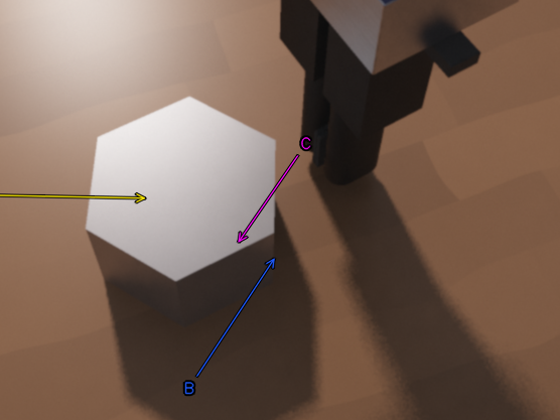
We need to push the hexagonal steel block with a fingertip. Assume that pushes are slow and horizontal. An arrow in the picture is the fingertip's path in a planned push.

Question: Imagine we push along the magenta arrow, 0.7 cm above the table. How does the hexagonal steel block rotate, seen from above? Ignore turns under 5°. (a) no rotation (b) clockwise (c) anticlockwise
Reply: b
